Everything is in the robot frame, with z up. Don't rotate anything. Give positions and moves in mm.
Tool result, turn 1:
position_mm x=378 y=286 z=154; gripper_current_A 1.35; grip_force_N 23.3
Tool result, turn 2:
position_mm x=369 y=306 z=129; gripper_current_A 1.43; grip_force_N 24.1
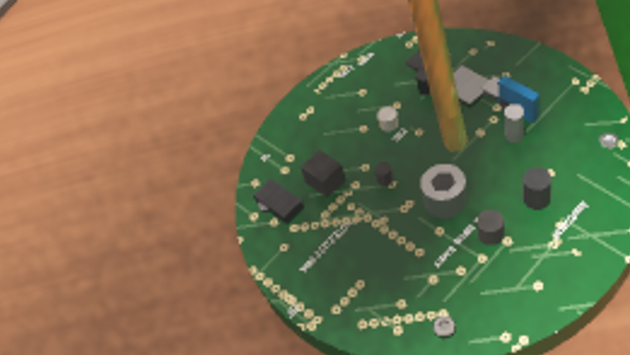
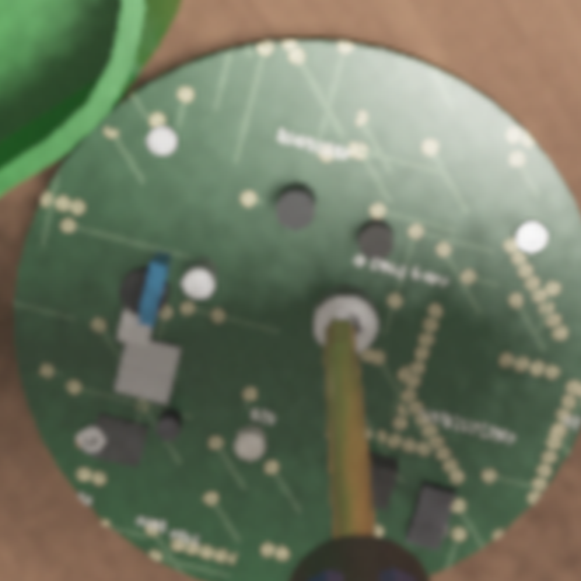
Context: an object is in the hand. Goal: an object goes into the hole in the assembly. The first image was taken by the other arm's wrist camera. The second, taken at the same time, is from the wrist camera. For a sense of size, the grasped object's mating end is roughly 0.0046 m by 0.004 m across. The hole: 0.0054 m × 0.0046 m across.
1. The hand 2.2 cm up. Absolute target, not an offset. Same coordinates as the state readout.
x=369 y=306 z=151
